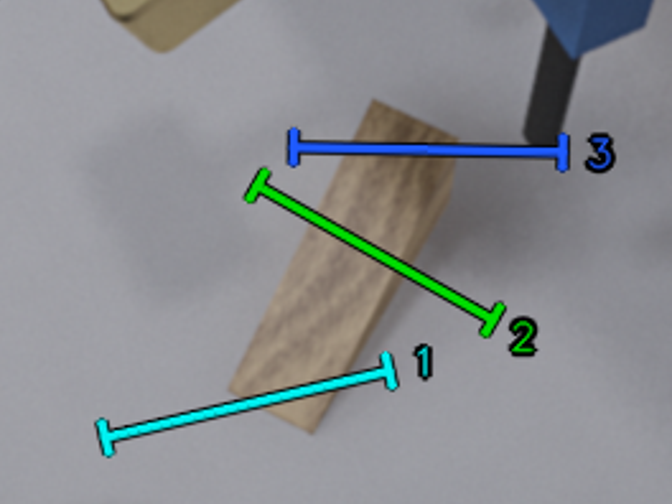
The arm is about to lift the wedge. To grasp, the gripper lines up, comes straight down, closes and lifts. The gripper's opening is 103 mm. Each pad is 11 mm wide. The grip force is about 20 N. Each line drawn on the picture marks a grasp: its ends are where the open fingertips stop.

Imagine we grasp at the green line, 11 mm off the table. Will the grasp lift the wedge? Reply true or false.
true
